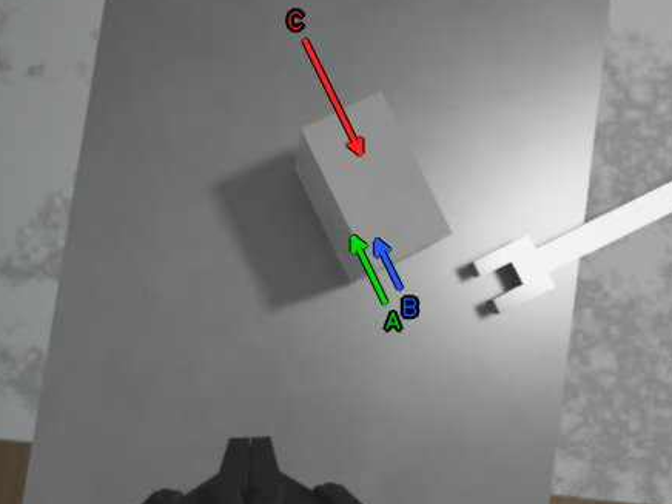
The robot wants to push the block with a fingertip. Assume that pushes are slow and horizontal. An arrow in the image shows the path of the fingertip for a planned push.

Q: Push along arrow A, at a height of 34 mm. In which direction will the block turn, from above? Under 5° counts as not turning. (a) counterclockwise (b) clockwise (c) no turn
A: b

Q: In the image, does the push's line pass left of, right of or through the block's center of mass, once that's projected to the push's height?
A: Left of it

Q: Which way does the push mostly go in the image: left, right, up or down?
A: up

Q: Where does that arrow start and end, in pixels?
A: From (385, 302) to (353, 237)
